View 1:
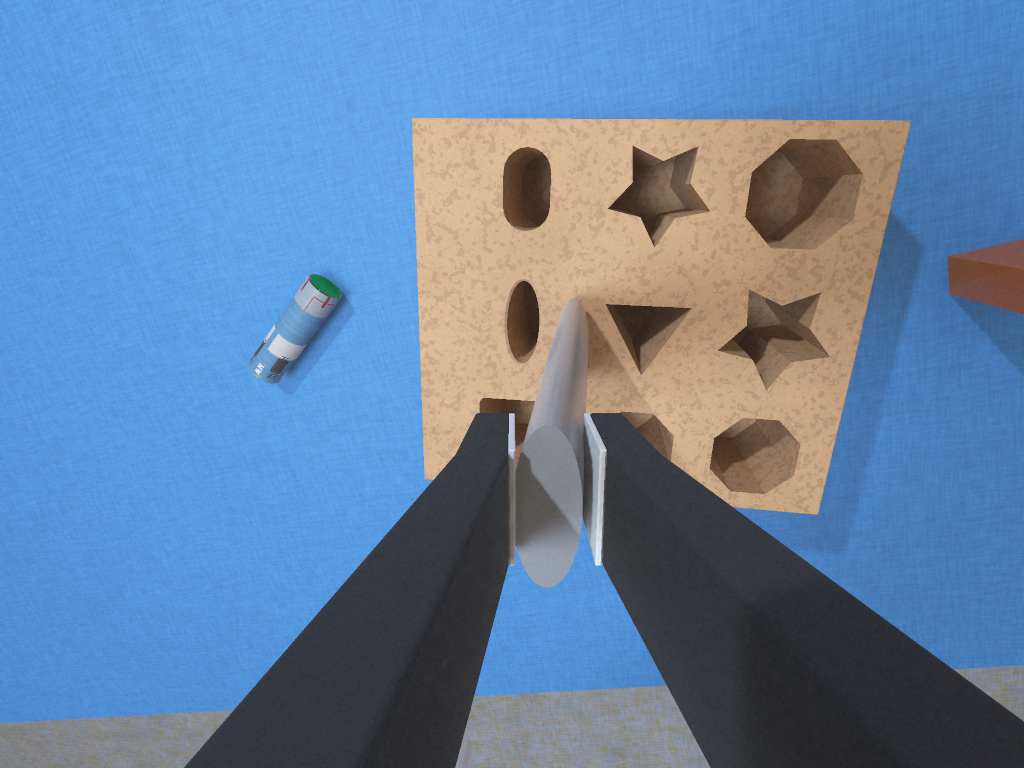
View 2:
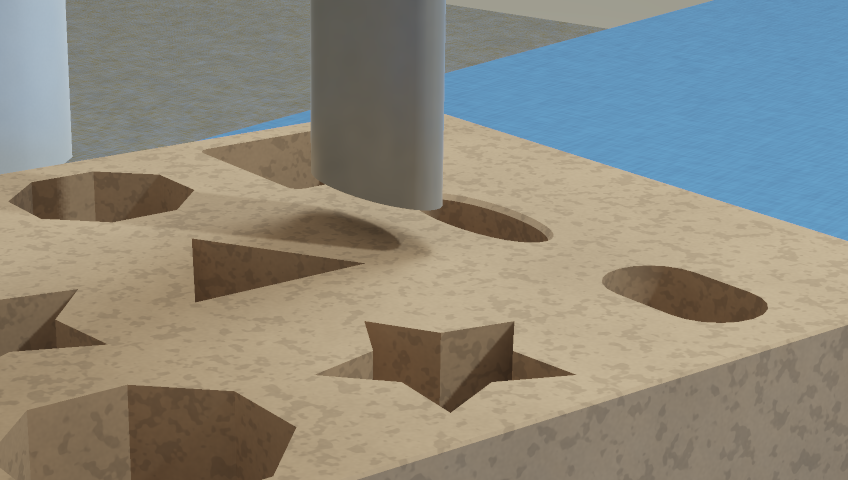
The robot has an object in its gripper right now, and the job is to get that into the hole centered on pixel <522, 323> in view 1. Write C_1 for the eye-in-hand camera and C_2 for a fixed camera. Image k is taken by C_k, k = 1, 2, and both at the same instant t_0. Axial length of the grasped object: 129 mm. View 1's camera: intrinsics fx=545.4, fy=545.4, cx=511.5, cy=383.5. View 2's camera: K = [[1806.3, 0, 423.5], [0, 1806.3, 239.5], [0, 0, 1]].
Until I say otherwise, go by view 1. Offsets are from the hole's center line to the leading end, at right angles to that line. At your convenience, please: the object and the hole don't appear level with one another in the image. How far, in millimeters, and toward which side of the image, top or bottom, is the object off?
Toward the bottom, 5.1 mm

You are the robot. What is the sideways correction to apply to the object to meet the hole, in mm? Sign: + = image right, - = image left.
-21.5 mm

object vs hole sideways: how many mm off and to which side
21.5 mm, right

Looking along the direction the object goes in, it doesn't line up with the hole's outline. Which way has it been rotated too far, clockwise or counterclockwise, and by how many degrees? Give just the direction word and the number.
counterclockwise 2
